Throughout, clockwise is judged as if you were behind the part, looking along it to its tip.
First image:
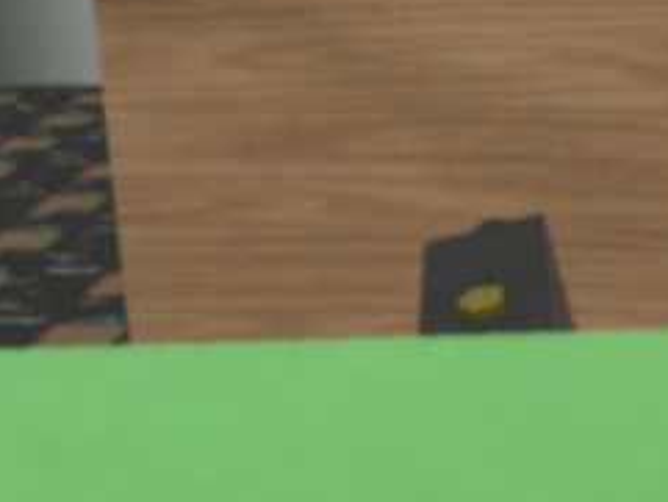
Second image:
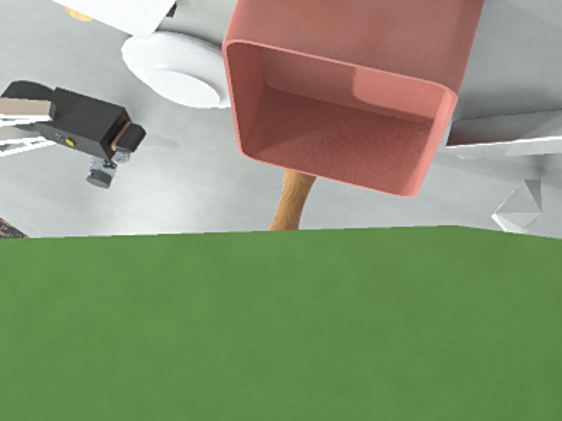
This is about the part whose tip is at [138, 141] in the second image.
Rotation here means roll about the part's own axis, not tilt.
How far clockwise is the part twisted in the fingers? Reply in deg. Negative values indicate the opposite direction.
-14

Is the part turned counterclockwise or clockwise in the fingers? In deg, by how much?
14° counterclockwise

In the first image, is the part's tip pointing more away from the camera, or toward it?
away
